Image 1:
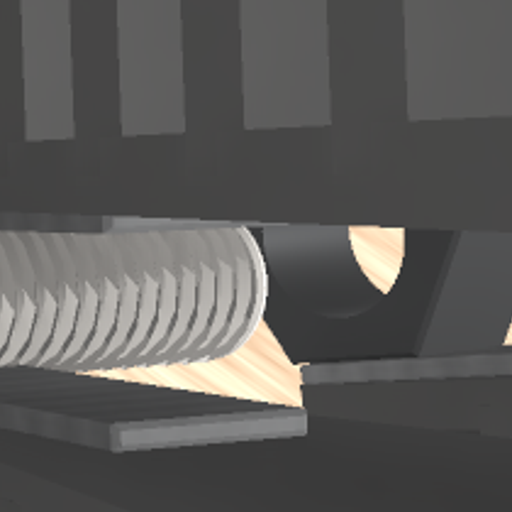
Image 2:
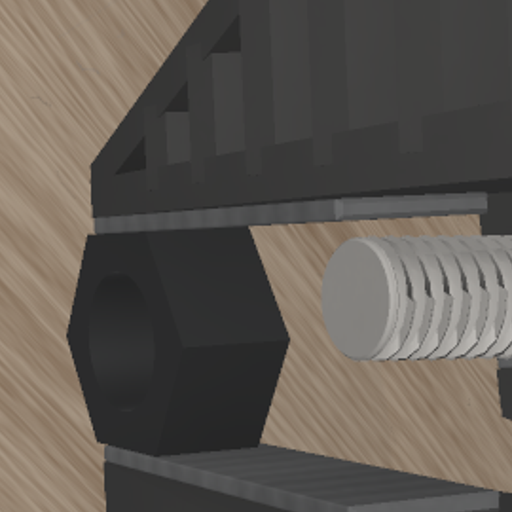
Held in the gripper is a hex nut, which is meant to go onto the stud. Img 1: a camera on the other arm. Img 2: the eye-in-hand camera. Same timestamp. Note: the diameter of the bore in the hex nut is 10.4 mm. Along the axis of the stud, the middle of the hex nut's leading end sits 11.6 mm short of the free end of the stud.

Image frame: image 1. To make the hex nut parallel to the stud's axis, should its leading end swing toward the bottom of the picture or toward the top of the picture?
Up
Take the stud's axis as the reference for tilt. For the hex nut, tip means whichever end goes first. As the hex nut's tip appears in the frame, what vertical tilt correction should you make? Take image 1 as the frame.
Tip tilted up
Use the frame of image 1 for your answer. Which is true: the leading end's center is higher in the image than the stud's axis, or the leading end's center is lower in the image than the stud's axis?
Higher
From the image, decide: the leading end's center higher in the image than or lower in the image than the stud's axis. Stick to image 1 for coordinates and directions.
Higher
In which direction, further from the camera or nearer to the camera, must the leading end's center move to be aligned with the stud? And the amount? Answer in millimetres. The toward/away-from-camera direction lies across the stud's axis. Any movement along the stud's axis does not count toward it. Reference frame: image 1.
0.5 mm further
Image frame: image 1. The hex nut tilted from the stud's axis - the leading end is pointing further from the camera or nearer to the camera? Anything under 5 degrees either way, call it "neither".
neither
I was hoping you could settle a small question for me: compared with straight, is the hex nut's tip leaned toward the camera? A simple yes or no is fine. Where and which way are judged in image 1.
No
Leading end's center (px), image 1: (330, 236)
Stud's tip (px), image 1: (202, 282)
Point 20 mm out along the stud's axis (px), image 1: (409, 272)
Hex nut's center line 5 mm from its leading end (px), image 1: (382, 231)
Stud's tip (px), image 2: (354, 299)
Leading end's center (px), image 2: (222, 334)
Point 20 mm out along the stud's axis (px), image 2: (115, 302)
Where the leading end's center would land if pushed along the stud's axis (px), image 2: (359, 331)
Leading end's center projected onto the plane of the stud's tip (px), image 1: (206, 241)
